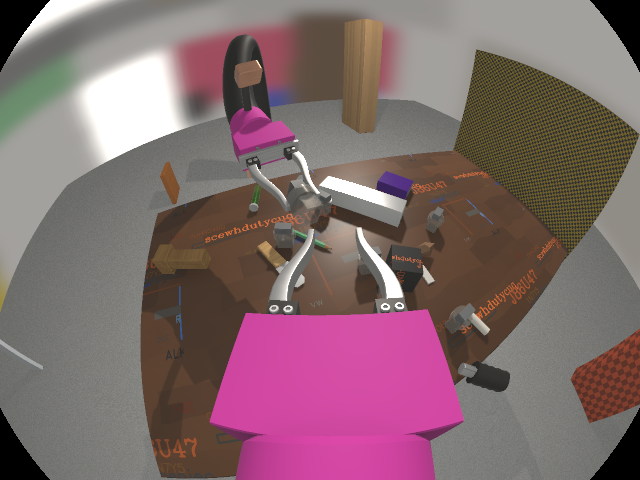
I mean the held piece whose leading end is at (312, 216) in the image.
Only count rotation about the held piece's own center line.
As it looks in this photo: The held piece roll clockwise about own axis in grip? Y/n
Yes

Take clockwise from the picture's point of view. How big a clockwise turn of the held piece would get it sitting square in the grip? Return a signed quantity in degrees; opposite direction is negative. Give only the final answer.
-10

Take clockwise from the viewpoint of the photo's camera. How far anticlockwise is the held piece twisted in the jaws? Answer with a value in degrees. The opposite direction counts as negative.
-10
